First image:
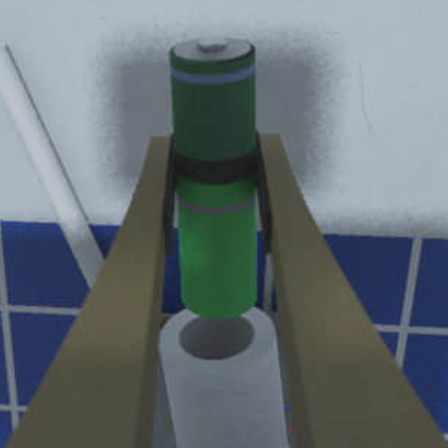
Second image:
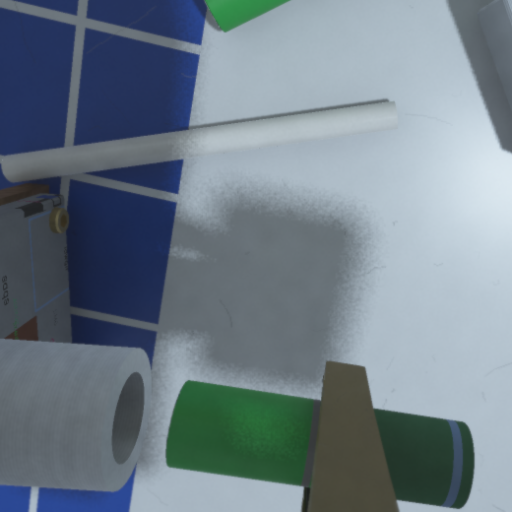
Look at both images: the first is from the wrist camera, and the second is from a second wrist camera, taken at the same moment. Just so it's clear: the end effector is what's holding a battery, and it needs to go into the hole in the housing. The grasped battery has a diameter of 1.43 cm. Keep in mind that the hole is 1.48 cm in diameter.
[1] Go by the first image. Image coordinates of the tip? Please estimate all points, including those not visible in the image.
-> x=218, y=298
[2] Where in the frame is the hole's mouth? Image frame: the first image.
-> x=216, y=335
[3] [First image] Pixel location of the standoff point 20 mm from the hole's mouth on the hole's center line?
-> x=203, y=247
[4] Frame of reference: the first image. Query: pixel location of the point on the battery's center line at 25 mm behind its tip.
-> x=215, y=182
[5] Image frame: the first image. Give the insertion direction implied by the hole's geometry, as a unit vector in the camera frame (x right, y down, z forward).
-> [0.16, 0.91, 0.39]
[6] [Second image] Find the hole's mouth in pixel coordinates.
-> x=129, y=417
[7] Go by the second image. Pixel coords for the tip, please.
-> x=177, y=422
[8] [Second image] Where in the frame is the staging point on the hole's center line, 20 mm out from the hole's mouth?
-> x=248, y=424
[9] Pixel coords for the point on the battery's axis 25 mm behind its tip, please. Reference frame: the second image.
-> x=321, y=443
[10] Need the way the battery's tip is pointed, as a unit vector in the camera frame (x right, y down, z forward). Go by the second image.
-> [-0.99, -0.16, -0.05]
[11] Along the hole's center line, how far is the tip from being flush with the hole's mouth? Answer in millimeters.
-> 7.6 mm
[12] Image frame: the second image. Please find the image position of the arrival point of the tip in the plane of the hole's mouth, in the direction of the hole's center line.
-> x=132, y=419
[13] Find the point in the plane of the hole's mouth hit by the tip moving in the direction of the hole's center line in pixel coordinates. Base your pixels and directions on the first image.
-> x=223, y=330
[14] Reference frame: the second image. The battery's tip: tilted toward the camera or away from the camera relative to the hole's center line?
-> Toward
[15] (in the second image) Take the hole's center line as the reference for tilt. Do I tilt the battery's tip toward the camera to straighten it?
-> No.
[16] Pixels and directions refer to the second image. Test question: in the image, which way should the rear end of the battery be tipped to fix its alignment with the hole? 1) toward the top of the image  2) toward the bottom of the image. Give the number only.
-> 1
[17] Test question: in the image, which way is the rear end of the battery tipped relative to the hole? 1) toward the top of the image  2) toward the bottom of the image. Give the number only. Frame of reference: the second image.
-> 2
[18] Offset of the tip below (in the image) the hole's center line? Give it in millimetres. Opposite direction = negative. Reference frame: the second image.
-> +0.3
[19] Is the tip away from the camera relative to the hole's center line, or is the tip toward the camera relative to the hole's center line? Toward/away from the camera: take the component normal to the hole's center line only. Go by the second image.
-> Away
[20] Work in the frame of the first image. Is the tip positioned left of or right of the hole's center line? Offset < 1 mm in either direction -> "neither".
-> Right
